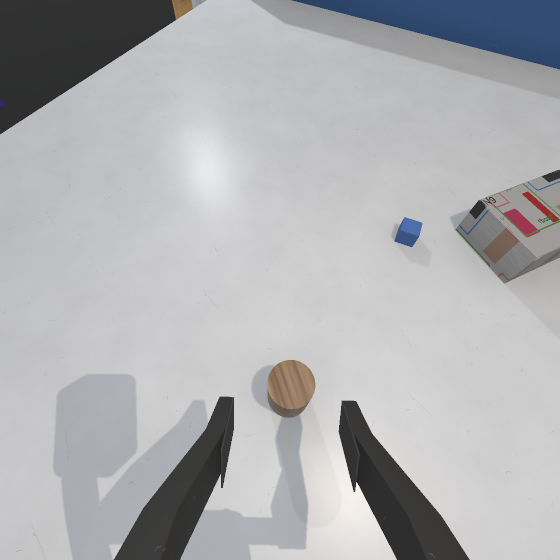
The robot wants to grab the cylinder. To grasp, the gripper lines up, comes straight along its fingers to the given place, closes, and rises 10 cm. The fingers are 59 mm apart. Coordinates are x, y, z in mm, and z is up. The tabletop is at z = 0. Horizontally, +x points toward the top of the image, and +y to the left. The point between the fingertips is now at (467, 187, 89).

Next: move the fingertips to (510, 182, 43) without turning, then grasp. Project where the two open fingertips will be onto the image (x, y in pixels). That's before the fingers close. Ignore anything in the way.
(251, 360) and (329, 363)

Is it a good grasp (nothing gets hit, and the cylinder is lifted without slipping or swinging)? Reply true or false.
true
